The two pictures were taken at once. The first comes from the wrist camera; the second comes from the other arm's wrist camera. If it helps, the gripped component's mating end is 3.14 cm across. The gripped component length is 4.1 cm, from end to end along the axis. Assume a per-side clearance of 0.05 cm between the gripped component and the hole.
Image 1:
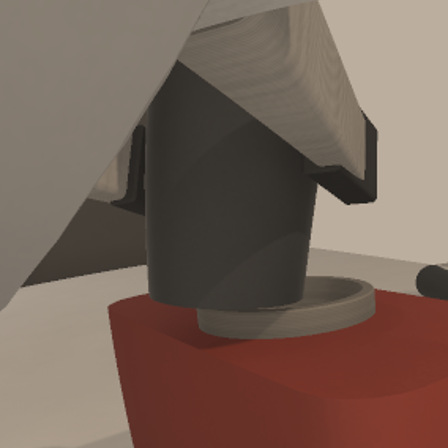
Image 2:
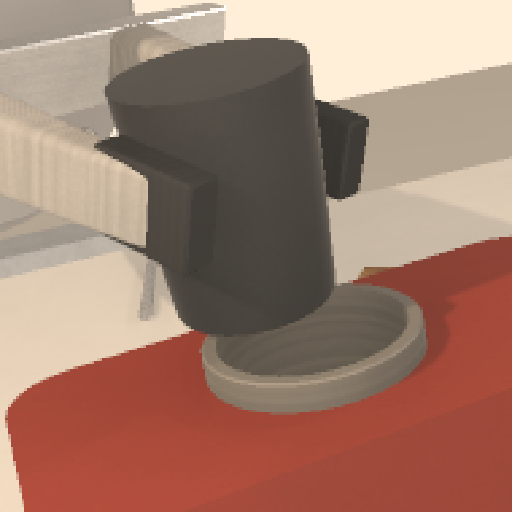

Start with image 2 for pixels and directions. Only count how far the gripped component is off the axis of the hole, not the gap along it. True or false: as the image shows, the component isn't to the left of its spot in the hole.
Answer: False
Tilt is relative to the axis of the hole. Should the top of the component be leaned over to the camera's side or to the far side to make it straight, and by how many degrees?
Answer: To the far side, 6.6 degrees.
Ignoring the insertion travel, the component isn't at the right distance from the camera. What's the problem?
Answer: It's too far from the camera.
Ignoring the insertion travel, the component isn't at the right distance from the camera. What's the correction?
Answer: Bring it closer to the camera.
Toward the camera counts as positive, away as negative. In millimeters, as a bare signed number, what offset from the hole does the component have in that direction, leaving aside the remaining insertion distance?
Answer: -14.0
